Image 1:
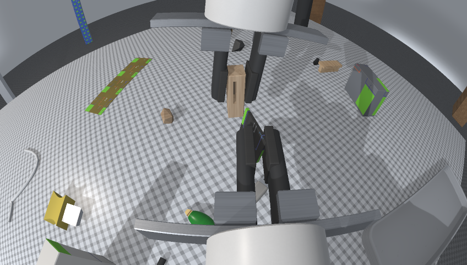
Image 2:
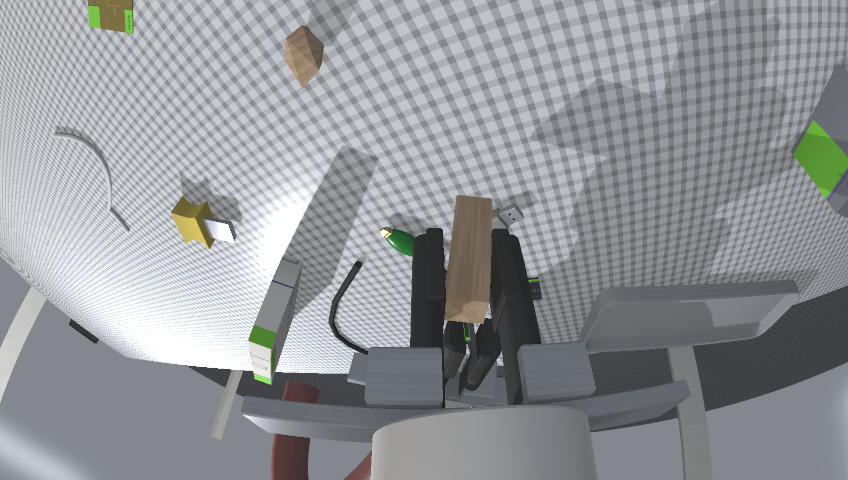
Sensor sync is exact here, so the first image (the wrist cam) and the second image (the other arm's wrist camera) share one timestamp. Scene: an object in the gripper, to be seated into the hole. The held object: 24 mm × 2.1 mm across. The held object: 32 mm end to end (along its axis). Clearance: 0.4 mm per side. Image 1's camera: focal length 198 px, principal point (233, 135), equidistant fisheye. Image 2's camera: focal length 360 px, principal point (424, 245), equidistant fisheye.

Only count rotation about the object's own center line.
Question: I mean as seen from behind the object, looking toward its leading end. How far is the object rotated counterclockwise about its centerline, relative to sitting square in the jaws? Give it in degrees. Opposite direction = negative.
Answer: -11

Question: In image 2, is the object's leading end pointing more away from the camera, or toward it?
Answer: Toward

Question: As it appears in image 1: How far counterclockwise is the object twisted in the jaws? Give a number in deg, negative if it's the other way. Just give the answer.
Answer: -11

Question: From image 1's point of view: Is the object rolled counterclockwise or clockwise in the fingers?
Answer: Clockwise
